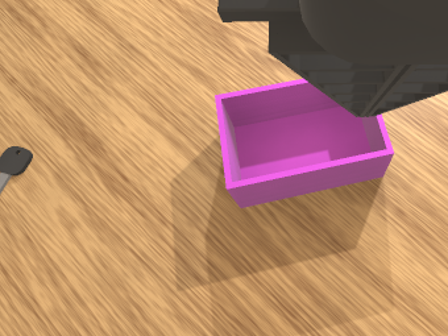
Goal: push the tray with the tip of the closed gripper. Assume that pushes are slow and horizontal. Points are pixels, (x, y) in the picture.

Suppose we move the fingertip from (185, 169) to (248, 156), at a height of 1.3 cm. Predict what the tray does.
It slides along with almost no turn.

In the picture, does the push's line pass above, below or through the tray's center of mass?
Through it

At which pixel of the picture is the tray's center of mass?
(303, 140)

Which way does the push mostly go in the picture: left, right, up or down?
right
